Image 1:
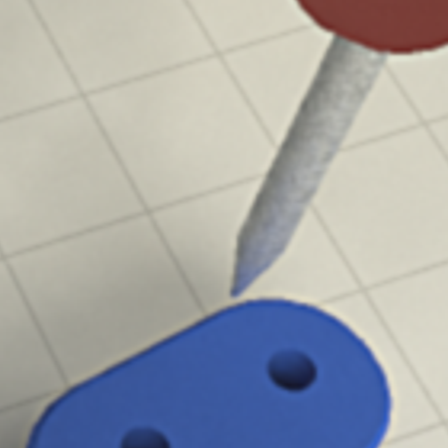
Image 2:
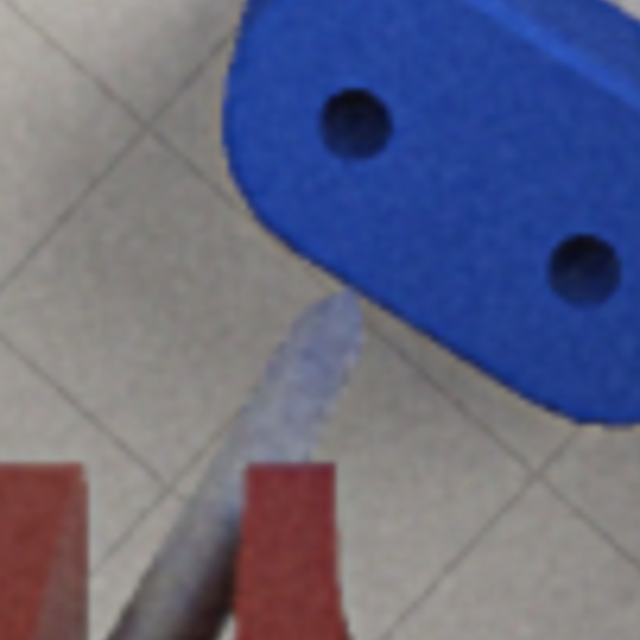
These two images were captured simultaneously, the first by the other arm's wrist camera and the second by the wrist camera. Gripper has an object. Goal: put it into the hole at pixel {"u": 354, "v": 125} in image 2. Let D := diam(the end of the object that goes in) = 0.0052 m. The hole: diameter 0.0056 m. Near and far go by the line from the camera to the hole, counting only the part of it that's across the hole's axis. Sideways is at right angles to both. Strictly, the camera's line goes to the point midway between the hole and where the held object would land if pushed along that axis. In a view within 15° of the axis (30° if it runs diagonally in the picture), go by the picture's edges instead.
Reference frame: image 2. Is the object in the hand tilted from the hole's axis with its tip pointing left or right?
Right
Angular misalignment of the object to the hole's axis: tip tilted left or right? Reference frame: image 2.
Right
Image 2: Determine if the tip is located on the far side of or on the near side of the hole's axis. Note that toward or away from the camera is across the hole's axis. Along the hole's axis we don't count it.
Far side
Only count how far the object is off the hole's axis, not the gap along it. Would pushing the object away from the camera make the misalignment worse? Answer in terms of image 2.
Yes
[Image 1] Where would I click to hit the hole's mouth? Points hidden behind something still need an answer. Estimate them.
(291, 370)
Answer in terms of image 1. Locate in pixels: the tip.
(233, 296)
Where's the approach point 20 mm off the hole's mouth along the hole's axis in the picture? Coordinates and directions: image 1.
(361, 259)
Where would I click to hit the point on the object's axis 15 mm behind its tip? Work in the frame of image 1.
(290, 185)
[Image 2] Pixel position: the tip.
(351, 293)
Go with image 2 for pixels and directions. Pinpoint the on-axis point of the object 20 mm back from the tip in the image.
(282, 420)
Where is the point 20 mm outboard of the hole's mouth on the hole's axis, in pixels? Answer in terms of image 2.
(347, 229)
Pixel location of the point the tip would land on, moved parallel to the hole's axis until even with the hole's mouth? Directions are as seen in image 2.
(354, 251)
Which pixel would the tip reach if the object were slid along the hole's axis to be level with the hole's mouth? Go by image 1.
(213, 336)
